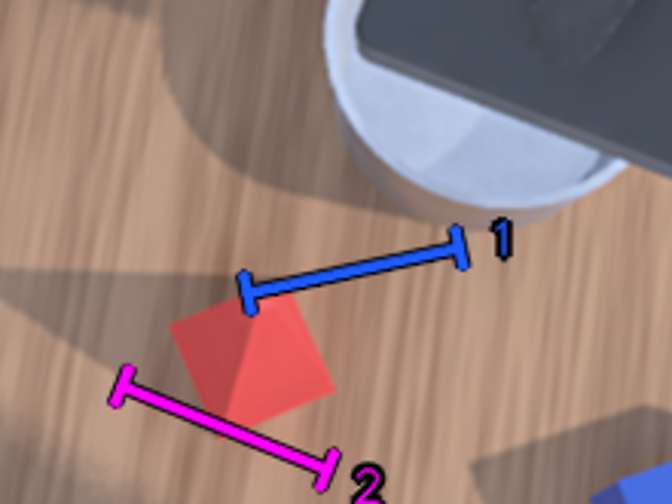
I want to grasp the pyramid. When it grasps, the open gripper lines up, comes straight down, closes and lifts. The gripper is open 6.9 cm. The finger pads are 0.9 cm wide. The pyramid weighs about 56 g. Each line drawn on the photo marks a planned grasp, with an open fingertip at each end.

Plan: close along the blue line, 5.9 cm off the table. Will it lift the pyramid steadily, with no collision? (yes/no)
no
